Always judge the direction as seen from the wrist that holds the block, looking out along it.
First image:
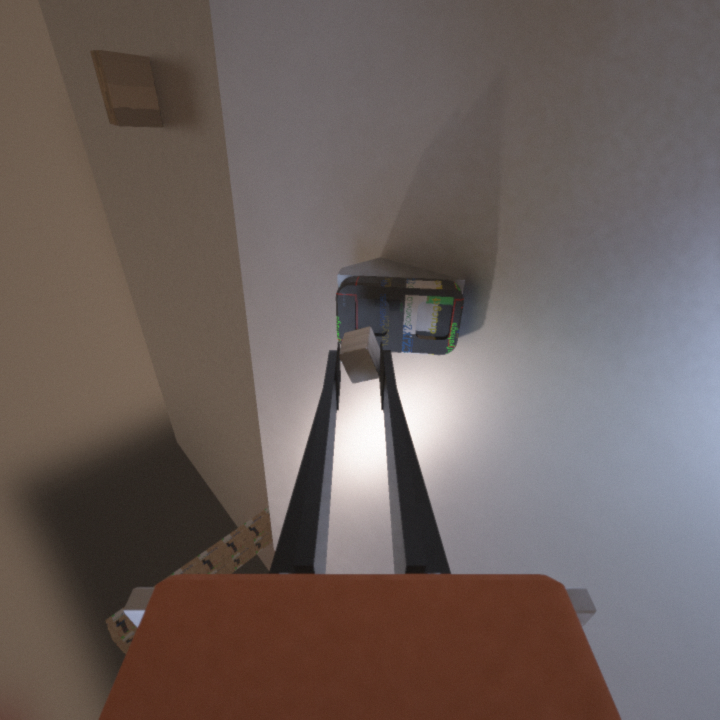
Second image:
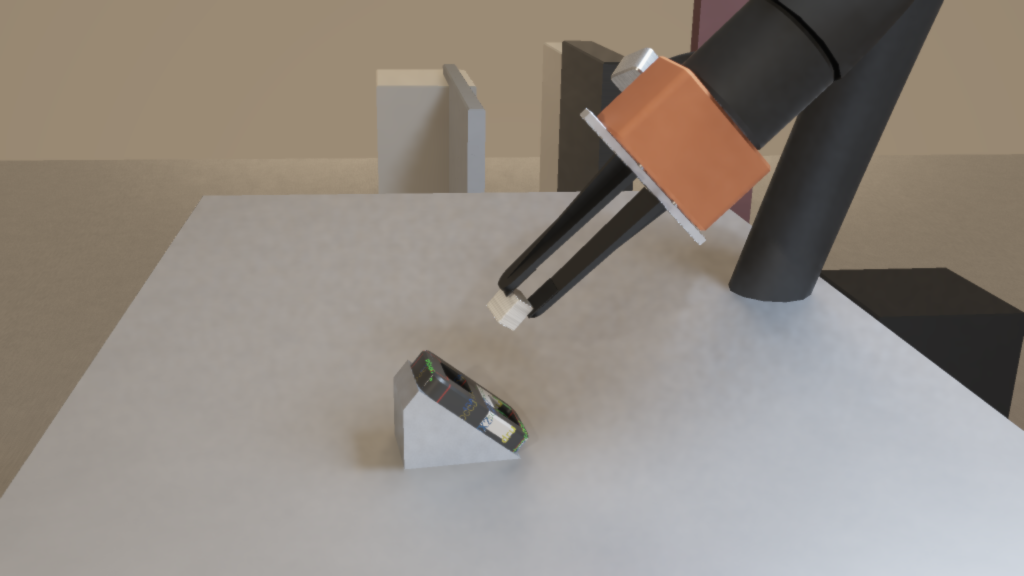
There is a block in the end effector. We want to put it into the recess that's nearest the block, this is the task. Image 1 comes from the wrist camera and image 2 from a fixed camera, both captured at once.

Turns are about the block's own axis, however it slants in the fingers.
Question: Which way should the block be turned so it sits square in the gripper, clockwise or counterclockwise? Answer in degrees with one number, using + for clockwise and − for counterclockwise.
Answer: 21
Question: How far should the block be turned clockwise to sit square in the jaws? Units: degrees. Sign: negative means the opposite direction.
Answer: 21
